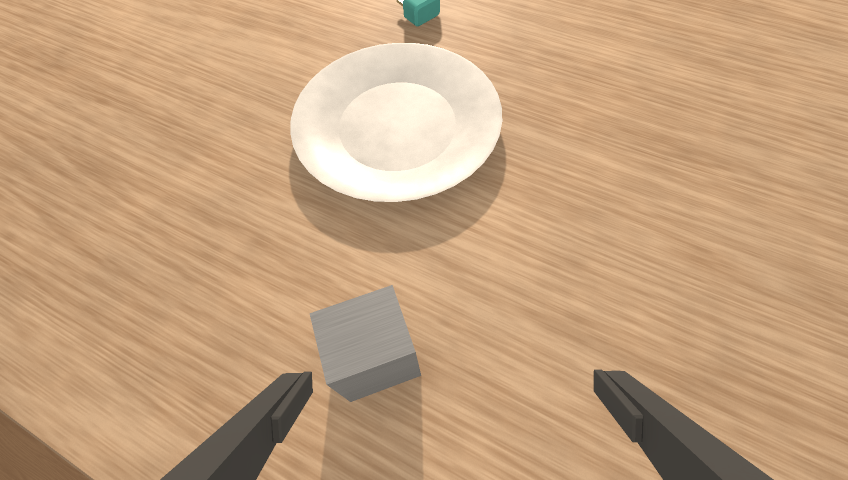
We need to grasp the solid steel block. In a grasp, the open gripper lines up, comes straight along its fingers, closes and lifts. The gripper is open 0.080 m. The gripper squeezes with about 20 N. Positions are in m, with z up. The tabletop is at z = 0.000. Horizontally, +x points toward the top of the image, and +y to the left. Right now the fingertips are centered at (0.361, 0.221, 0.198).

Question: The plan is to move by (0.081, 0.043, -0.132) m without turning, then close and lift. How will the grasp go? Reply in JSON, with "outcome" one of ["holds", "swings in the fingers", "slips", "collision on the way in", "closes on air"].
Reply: {"outcome": "slips"}

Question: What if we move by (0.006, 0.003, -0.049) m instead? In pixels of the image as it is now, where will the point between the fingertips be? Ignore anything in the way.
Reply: (441, 387)

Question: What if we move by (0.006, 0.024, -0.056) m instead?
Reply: (390, 390)

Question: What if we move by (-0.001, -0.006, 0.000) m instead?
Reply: (472, 384)

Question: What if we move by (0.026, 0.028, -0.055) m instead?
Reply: (382, 341)

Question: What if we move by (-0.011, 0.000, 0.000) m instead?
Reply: (452, 421)

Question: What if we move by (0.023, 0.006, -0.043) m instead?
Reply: (434, 340)

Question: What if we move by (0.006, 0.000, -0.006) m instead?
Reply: (450, 365)
